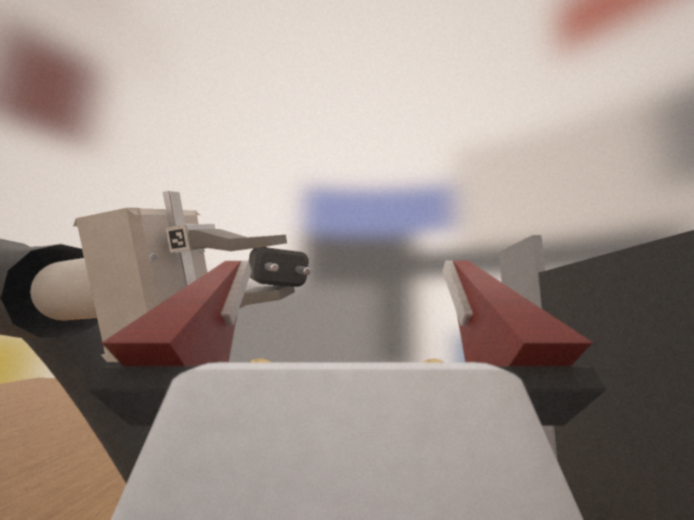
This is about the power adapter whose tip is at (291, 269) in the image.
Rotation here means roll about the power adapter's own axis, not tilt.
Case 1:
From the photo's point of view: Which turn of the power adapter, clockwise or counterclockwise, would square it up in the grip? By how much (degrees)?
16.1 deg counterclockwise
